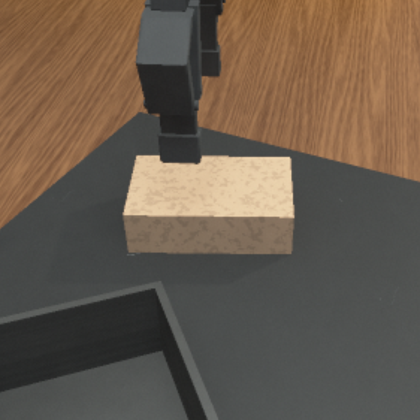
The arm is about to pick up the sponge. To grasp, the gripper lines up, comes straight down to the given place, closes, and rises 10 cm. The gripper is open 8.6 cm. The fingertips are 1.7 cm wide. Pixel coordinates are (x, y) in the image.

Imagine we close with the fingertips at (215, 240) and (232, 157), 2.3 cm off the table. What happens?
It's held firmly, and lifts cleanly.
